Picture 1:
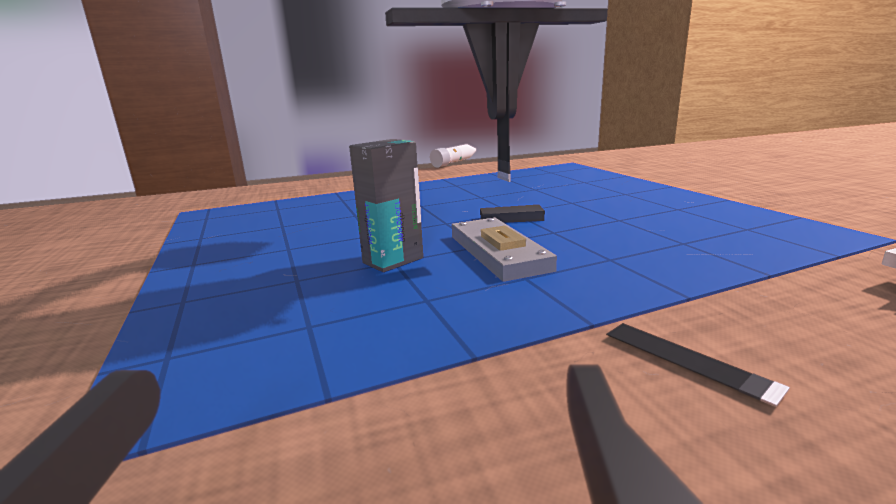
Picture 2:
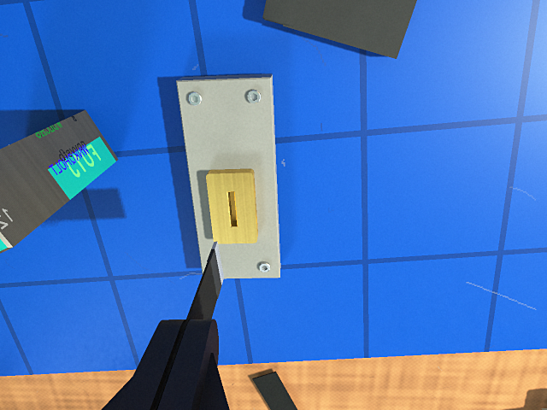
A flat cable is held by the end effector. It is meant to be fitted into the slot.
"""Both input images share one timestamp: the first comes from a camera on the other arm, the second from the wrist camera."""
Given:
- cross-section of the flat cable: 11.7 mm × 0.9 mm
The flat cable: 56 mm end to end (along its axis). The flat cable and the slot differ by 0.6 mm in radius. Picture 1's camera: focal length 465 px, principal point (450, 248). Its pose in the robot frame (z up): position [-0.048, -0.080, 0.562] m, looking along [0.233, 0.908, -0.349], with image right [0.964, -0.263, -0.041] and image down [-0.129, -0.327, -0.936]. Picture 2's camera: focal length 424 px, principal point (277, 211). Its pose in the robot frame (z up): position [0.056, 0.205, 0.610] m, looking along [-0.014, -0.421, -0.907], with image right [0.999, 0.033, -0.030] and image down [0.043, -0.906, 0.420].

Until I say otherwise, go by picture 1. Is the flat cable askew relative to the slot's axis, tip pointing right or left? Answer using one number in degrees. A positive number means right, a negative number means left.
1
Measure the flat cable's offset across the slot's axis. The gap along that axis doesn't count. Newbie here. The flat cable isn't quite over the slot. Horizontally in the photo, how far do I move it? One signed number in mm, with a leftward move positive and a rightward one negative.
+1 mm
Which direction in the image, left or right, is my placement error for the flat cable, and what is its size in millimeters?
Right, 1 mm
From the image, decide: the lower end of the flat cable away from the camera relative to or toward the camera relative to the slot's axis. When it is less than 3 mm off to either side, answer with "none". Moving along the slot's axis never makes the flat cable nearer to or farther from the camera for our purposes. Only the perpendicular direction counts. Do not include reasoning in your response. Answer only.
none
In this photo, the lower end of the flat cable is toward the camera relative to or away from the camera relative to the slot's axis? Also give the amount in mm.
toward, 1 mm
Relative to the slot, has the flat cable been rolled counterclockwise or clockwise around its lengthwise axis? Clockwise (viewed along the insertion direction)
counterclockwise
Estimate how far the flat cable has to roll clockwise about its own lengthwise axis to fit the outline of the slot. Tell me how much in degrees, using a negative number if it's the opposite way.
4
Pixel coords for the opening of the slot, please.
(502, 233)
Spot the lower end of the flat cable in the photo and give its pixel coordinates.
(503, 179)
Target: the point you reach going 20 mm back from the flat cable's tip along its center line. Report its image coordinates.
(503, 140)
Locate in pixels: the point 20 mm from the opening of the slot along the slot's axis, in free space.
(502, 197)
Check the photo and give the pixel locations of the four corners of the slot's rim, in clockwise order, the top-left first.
(496, 230), (499, 230), (509, 237), (506, 237)
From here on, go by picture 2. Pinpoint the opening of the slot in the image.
(232, 209)
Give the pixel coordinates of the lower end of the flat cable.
(219, 259)
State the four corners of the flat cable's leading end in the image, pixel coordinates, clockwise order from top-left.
(214, 241), (217, 241), (224, 277), (220, 277)
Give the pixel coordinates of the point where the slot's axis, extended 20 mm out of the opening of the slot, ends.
(223, 237)
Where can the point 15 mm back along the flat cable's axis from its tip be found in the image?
(208, 292)
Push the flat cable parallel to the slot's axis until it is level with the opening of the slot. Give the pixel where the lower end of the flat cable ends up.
(232, 213)
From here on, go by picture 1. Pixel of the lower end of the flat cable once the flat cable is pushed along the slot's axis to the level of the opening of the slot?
(503, 234)
